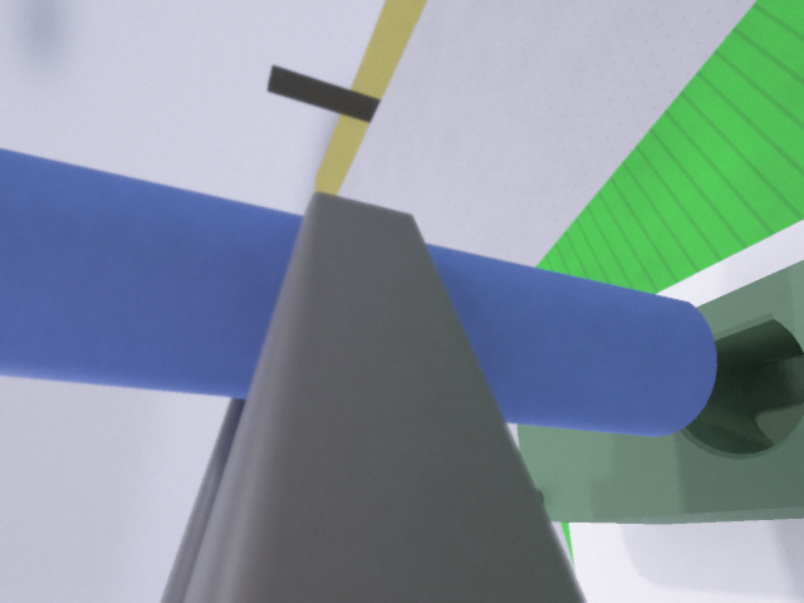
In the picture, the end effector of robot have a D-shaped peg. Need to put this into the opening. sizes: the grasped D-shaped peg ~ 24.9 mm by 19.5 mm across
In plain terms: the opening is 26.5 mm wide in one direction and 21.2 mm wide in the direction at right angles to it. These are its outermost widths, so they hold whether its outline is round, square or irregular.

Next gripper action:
Shift the D-shaped peg 0.6 mm down in the image. Then push it straight in.

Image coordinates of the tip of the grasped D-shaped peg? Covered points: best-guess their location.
[650, 362]

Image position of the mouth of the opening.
[726, 378]

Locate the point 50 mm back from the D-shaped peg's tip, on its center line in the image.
[380, 319]

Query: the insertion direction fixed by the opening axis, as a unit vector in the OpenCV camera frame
[0.92, 0.17, 0.34]

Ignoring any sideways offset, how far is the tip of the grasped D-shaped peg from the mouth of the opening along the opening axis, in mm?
18.6 mm

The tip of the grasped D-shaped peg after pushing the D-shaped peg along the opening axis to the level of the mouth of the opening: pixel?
[725, 375]
